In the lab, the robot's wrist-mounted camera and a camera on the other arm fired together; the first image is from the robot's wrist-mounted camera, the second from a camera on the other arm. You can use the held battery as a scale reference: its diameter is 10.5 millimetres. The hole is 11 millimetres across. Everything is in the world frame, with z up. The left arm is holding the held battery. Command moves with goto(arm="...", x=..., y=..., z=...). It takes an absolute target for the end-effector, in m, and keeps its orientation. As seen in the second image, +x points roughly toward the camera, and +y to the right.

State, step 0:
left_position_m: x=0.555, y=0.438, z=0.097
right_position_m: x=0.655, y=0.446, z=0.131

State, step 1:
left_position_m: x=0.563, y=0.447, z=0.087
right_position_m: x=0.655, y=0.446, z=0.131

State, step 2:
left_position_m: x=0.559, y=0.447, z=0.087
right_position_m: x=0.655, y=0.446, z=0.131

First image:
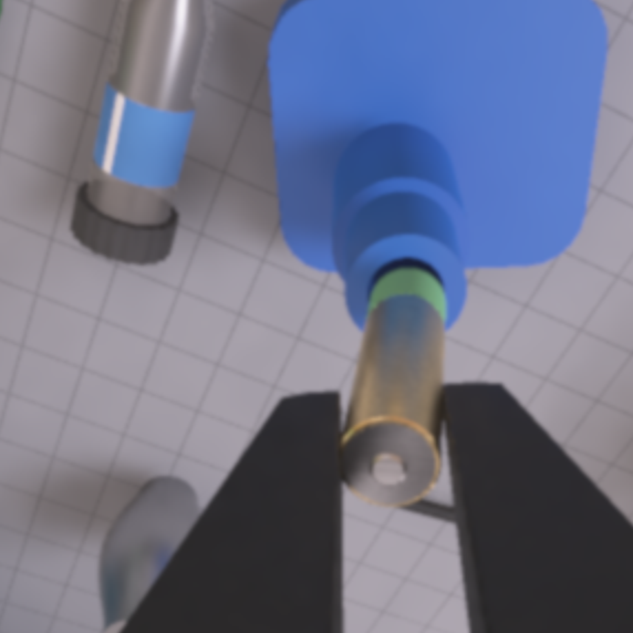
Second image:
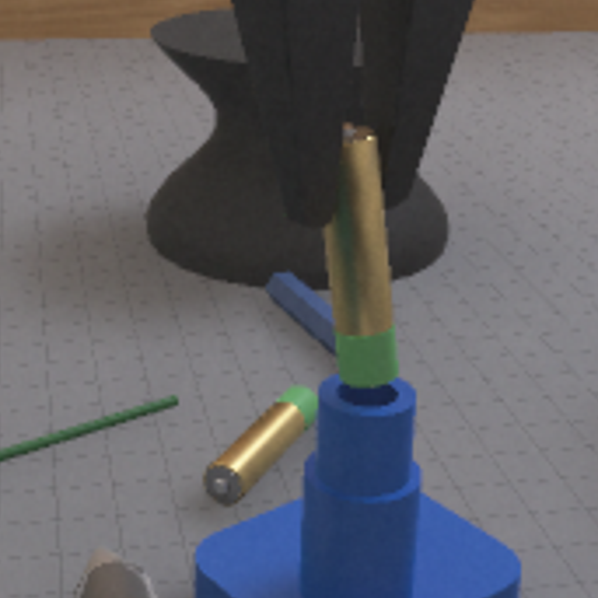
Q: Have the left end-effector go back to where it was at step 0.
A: goto(arm="left", x=0.555, y=0.438, z=0.097)
